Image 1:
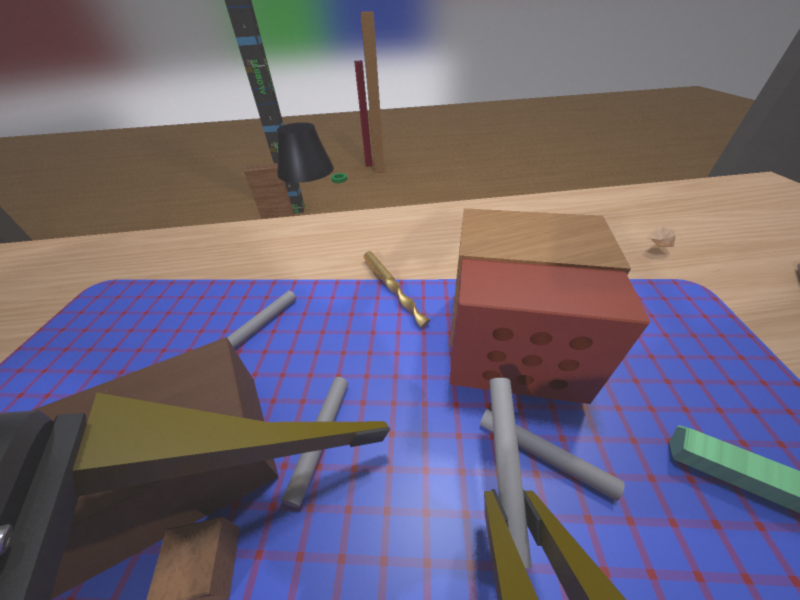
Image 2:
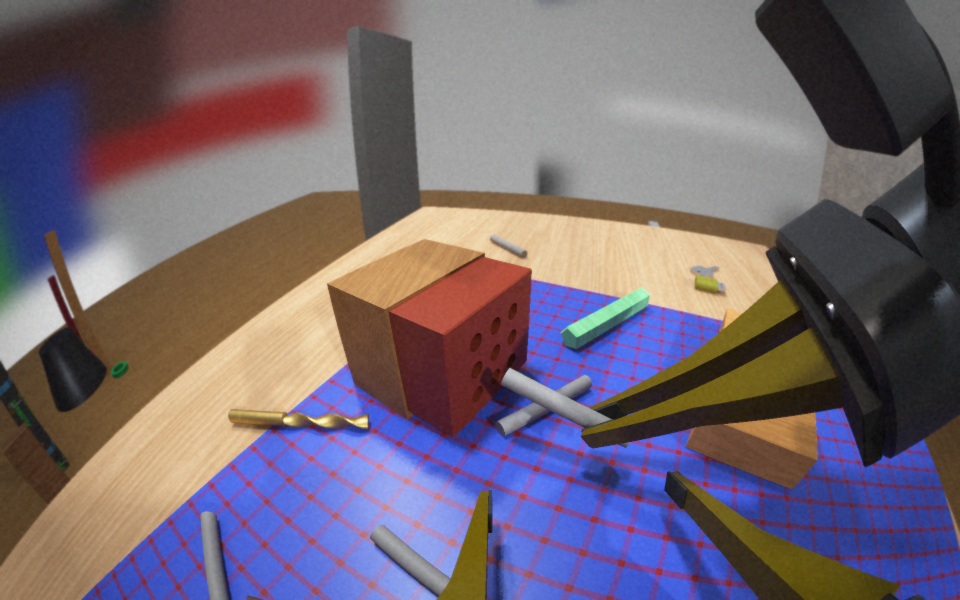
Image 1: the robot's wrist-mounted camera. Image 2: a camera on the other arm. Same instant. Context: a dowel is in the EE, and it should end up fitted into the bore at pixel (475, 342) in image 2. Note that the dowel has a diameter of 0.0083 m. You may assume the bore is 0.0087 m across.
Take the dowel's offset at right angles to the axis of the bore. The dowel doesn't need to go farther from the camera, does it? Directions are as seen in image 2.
No, it doesn't.
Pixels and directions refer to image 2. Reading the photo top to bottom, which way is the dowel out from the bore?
Toward the bottom
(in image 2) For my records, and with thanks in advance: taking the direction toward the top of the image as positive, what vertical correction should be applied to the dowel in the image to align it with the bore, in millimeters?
+8.6 mm
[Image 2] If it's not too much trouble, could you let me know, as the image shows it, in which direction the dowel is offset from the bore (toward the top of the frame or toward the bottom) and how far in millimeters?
Toward the bottom of the frame, 8.6 mm
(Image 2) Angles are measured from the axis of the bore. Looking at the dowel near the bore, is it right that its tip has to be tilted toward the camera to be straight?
No
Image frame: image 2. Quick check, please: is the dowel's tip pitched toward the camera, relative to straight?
Yes
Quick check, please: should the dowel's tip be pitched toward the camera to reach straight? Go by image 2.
No
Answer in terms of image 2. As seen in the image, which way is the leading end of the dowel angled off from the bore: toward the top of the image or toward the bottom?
top
